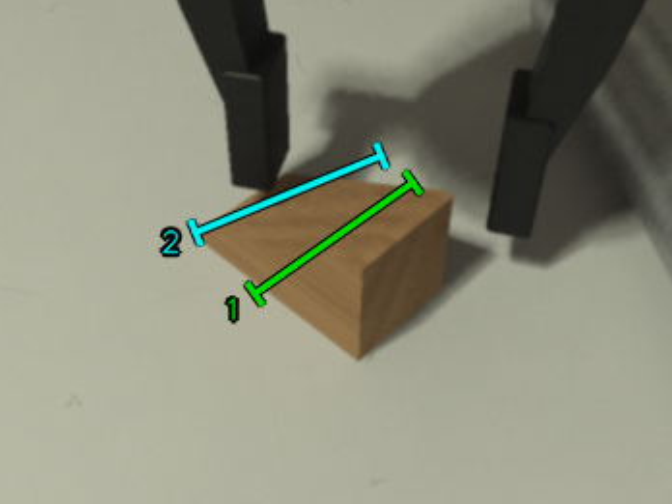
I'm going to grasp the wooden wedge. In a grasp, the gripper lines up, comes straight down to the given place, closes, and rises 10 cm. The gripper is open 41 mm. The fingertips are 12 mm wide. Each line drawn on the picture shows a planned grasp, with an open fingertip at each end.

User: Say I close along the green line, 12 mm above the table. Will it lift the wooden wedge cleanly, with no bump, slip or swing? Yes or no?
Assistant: Yes
